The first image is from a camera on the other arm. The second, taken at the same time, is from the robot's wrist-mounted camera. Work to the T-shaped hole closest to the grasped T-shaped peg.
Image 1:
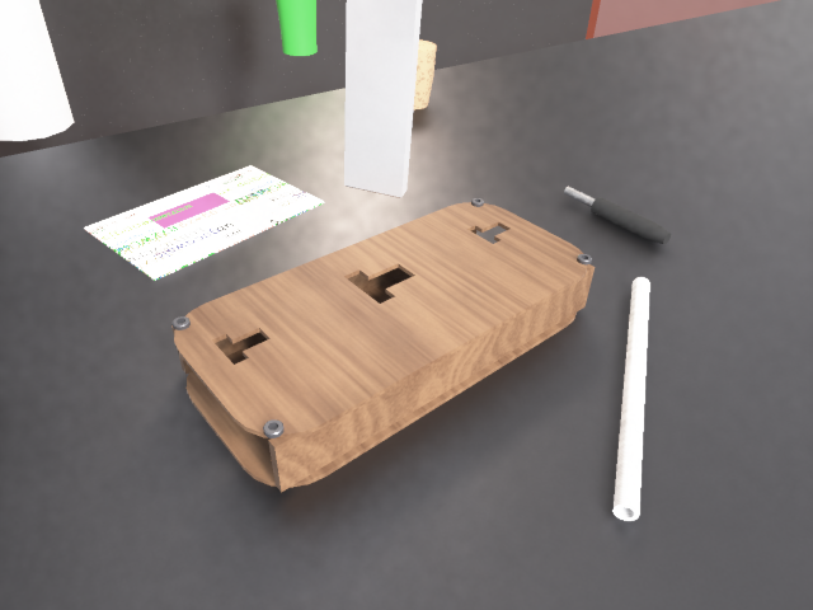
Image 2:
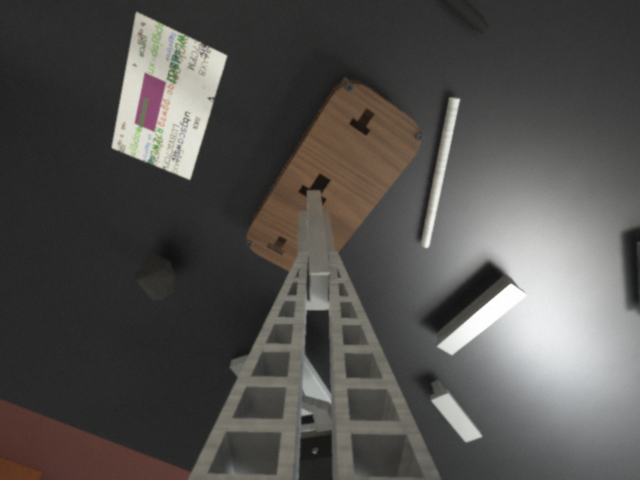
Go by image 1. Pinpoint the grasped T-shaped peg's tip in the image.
(382, 180)
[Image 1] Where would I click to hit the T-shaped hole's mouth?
(384, 279)
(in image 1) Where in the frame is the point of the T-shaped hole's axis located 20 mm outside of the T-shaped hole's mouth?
(385, 225)
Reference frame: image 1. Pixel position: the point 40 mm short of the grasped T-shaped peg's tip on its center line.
(390, 40)
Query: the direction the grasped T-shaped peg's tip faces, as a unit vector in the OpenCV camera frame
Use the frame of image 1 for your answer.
[-0.07, 0.78, 0.62]
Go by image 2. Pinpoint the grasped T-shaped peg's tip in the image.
(313, 204)
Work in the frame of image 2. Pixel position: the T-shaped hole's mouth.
(317, 188)
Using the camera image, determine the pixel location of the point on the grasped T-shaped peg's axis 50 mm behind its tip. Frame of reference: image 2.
(316, 250)
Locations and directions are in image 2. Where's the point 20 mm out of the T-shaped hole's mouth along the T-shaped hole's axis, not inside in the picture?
(317, 200)
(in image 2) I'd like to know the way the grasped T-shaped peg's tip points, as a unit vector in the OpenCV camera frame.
[-0.03, -0.49, 0.87]
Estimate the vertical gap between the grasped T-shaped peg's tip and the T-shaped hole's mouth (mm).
33.3 mm
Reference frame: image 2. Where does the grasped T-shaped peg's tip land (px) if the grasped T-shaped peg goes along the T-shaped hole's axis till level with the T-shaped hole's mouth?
(314, 183)
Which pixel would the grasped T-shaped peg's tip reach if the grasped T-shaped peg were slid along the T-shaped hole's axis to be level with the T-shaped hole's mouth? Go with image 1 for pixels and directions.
(382, 272)
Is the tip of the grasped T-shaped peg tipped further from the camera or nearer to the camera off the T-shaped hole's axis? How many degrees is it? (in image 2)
0°
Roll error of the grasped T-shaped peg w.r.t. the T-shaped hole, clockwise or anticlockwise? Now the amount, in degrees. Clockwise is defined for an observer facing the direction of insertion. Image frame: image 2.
Anticlockwise, 32°
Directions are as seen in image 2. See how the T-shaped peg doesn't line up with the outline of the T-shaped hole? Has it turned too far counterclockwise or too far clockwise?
counterclockwise
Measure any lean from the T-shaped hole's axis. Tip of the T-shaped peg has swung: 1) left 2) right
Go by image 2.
1
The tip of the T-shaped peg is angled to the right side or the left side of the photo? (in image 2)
It is angled to the left side.
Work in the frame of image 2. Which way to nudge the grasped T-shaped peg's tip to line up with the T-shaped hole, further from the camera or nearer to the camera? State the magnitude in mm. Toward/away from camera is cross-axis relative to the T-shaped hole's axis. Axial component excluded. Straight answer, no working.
Further, 3.2 mm
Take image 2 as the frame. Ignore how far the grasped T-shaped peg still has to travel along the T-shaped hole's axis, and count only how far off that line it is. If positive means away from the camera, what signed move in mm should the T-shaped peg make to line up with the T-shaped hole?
+3.2 mm
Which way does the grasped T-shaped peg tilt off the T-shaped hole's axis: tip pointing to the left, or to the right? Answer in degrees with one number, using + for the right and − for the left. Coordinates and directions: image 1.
-3
